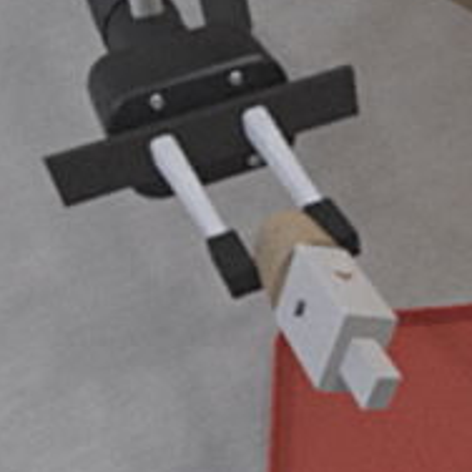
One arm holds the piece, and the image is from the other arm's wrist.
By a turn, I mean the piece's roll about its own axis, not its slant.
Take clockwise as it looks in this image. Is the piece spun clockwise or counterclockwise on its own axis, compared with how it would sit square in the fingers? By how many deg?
Clockwise, 29.1°

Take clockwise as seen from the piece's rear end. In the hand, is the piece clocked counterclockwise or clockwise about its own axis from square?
Counterclockwise

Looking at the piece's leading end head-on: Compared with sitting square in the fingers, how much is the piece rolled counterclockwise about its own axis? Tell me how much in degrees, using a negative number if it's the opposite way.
-29.1
